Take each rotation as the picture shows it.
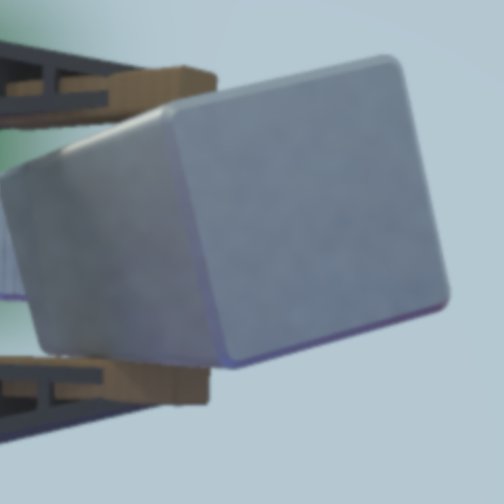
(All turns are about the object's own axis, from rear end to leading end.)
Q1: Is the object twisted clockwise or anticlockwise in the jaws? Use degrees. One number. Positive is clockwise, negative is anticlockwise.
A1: -16
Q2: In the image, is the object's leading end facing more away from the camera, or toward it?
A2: Toward
